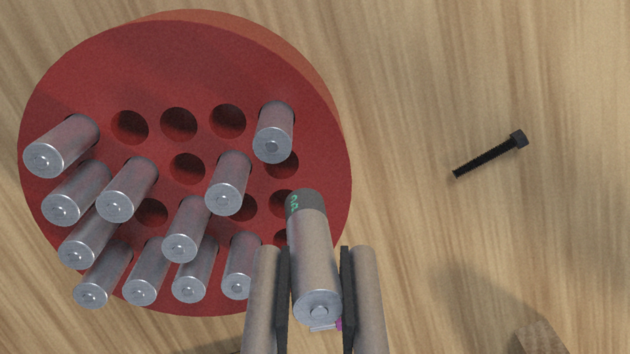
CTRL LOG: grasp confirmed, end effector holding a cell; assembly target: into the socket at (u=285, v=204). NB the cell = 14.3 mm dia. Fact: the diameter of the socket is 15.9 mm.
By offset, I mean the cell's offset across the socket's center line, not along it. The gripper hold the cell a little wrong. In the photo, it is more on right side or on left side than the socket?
Right side
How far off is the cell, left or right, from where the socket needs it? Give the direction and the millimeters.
7.7 mm right
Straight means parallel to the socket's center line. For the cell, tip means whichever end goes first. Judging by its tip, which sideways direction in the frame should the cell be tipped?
Right
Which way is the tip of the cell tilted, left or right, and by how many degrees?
Left, 5 degrees
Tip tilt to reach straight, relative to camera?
6° away from the camera.
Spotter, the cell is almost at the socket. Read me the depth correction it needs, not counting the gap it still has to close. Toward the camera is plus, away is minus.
-23.5 mm
